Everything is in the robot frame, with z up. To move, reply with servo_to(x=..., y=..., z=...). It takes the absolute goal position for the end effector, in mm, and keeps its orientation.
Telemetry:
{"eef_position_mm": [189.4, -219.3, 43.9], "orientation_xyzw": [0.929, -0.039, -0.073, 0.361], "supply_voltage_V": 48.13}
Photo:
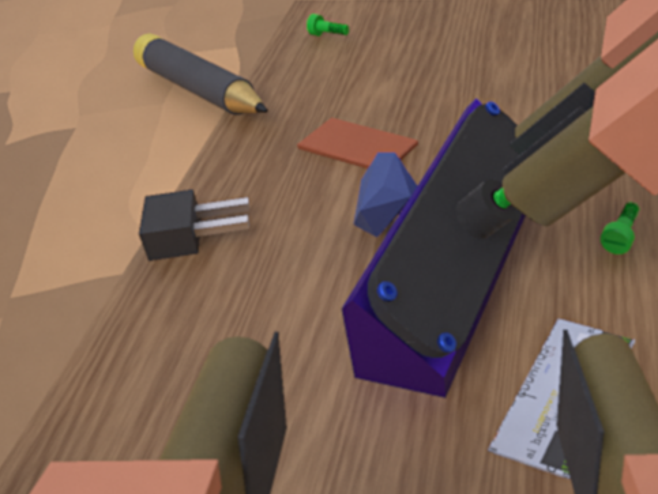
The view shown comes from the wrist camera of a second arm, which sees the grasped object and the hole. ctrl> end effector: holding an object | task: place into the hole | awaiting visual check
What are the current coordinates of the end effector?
[189.4, -219.3, 43.9]
